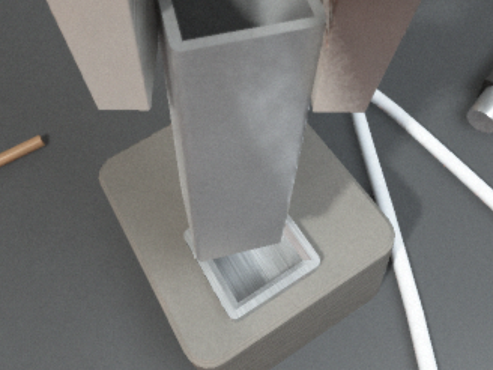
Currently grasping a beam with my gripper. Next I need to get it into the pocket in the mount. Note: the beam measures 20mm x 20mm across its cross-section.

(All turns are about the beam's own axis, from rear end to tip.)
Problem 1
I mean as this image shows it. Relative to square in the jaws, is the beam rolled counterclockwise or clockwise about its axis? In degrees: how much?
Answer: 15° counterclockwise
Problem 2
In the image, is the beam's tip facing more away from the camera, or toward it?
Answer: Away
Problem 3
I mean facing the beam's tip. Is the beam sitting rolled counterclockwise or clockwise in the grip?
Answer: Clockwise
